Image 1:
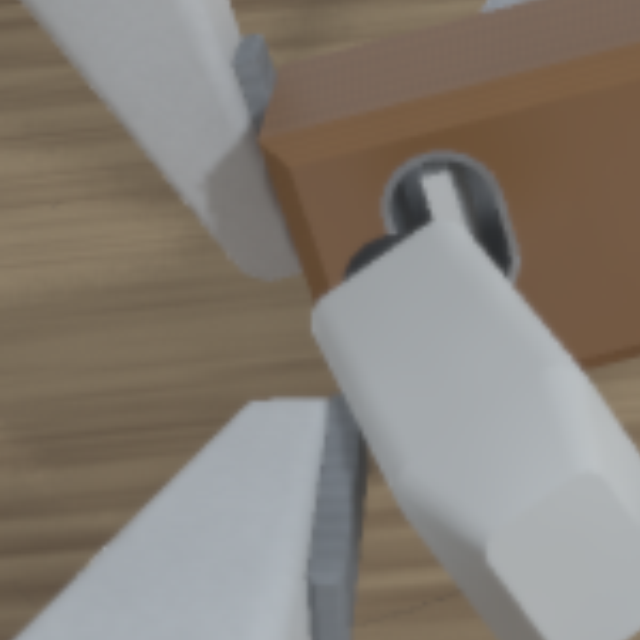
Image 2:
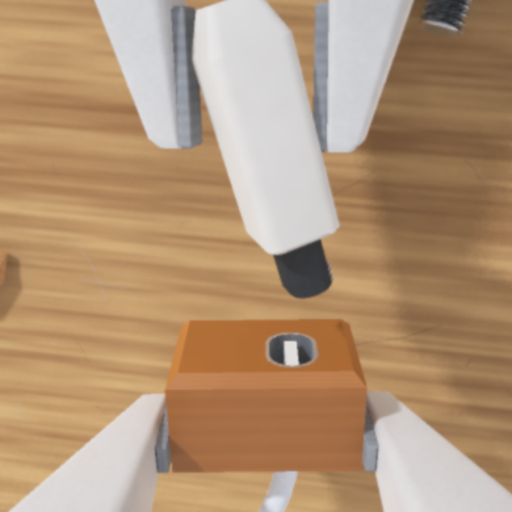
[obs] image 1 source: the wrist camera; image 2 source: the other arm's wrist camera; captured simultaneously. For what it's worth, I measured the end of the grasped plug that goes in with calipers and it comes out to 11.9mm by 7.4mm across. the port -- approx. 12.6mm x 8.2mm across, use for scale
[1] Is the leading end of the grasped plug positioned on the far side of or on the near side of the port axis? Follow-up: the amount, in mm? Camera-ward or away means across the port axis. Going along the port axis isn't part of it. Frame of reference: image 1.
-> far side, 0.3 mm
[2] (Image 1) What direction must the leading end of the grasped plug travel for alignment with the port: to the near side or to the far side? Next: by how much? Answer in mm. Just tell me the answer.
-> near side, 0.3 mm
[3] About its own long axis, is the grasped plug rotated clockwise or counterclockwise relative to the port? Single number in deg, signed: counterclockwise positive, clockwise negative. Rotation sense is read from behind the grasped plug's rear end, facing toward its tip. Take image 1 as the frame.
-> +16
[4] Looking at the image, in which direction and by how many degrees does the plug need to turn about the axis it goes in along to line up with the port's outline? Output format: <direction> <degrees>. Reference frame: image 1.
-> clockwise 16
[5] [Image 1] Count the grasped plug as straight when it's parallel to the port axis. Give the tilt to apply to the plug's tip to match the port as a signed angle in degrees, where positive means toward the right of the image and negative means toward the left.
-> +14°
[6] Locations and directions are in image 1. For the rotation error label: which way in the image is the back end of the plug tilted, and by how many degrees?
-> Right, 14°
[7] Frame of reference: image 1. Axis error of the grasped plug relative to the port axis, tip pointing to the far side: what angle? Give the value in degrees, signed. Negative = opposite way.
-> +8
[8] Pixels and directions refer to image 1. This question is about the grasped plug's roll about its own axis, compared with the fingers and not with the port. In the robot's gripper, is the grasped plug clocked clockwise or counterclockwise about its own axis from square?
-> counterclockwise
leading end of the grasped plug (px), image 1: [409, 306]
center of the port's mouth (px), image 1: [451, 234]
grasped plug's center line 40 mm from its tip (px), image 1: [556, 531]
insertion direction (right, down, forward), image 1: [-0.01, -0.43, 0.90]
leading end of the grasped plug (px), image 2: [306, 284]
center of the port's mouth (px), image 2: [291, 349]
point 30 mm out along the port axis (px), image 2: [292, 185]
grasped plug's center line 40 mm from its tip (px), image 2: [237, 40]
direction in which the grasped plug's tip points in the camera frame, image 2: [0.28, 0.83, 0.48]
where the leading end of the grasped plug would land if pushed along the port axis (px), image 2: [305, 350]
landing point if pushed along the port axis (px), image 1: [417, 234]
